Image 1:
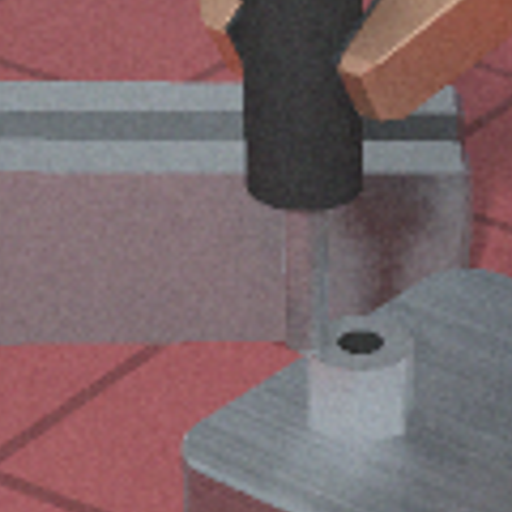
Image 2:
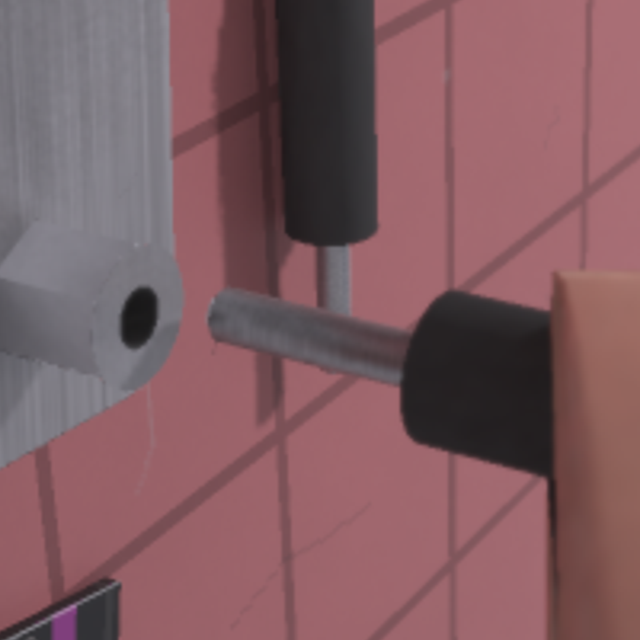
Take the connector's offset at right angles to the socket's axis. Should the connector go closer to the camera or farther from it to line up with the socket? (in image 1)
Farther
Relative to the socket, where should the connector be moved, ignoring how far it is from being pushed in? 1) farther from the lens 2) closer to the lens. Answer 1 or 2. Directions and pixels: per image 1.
1
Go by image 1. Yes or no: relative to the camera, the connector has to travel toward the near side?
No
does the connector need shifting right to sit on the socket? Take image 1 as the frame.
yes
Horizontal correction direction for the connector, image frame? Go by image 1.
right
